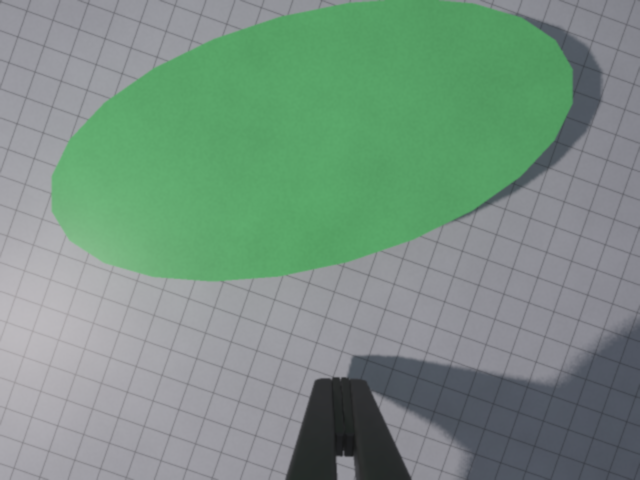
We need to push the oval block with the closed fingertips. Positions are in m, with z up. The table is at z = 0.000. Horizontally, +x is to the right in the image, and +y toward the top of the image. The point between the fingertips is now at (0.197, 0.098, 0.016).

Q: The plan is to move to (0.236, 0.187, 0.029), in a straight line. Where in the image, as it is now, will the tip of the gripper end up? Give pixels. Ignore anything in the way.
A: (488, 65)

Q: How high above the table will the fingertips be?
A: 0.029 m

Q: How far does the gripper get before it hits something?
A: About 0.042 m
